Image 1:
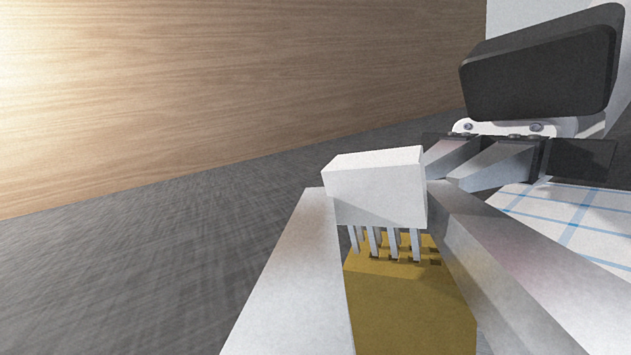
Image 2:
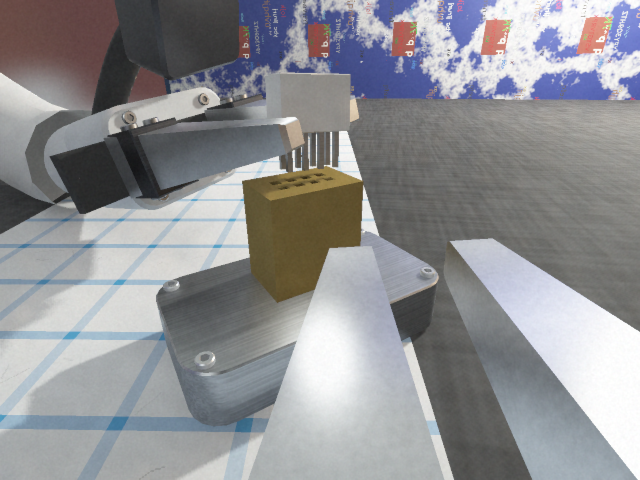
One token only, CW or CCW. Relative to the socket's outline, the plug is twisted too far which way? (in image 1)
CW

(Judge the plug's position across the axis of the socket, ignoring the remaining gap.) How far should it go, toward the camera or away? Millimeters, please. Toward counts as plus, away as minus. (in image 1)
-2.1 mm

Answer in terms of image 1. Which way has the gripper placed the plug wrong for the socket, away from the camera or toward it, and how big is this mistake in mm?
Toward the camera, 2.1 mm.

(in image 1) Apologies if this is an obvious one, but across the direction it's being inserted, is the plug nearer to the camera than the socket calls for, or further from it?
nearer

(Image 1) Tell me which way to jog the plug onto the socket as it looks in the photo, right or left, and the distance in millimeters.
Right, 4.3 millimeters

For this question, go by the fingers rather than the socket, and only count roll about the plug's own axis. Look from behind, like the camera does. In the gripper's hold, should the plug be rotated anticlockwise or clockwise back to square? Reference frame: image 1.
It should be rotated anticlockwise by 25 degrees.

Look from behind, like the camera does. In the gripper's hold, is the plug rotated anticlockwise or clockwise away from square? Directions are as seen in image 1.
It's rotated clockwise by 25 degrees.

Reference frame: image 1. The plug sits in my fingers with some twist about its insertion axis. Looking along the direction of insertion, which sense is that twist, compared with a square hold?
Clockwise

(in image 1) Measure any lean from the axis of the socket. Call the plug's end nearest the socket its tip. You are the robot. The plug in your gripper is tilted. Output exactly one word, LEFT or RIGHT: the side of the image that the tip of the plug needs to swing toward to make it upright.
LEFT

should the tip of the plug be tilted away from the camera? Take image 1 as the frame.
no

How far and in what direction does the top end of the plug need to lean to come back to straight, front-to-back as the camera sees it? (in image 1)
5° away from the camera

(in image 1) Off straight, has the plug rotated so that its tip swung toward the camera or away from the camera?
Away from the camera
